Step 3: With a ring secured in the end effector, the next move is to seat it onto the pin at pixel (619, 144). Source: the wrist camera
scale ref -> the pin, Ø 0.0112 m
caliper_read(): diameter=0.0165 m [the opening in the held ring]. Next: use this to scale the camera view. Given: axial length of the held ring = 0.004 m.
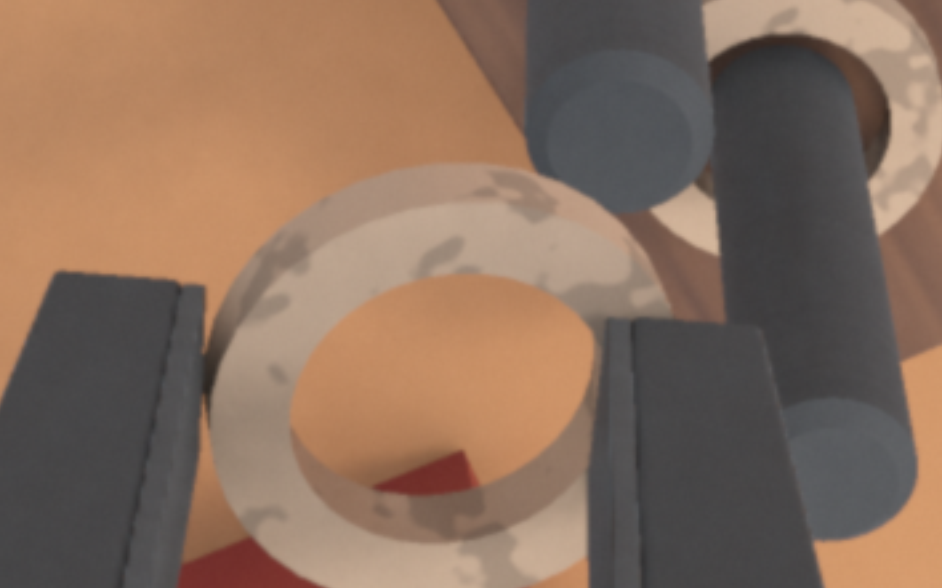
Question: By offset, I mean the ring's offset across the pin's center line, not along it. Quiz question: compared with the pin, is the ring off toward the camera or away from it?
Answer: Toward it
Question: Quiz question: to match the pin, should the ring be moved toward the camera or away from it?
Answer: Away from it
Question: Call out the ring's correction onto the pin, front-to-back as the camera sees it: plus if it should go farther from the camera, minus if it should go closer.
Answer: +1.0 mm
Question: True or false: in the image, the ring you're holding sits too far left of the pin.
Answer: True
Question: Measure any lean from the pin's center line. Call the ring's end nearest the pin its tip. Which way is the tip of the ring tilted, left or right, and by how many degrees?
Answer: Left, 11 degrees
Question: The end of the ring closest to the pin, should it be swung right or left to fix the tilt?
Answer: It should be swung right.
